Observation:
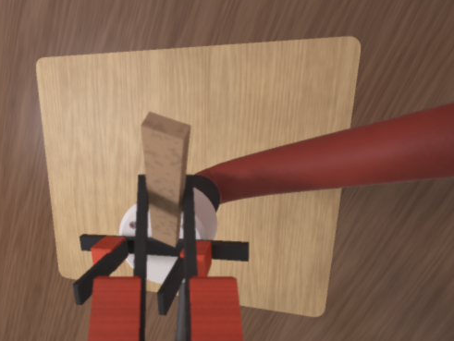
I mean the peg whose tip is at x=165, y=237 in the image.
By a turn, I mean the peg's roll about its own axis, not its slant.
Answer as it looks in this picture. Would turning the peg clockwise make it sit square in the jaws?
No
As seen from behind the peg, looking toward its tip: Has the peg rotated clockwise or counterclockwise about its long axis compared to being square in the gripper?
Clockwise
